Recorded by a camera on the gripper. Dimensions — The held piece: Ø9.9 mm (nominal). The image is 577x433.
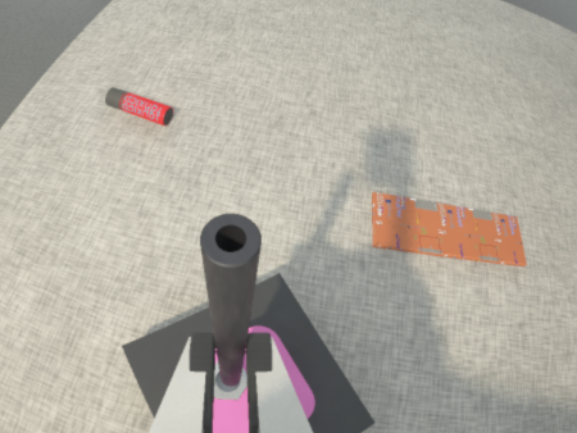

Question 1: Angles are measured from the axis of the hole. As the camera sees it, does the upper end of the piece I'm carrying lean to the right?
No
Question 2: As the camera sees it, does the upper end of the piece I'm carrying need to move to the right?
Yes
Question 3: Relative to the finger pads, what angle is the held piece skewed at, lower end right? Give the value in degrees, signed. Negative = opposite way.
0
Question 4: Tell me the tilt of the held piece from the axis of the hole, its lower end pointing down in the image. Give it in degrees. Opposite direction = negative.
1
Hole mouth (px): [228, 379]
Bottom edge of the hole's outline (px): [228, 391]
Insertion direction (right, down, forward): [-0.03, 0.60, 0.80]
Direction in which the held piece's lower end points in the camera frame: [0.00, 0.61, 0.79]
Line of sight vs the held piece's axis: 9°
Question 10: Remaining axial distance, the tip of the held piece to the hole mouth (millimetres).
Hard to tell from nearly end-on: roughly 0 to 16 mm. A side view would settle it.
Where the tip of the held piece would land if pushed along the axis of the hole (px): [230, 379]
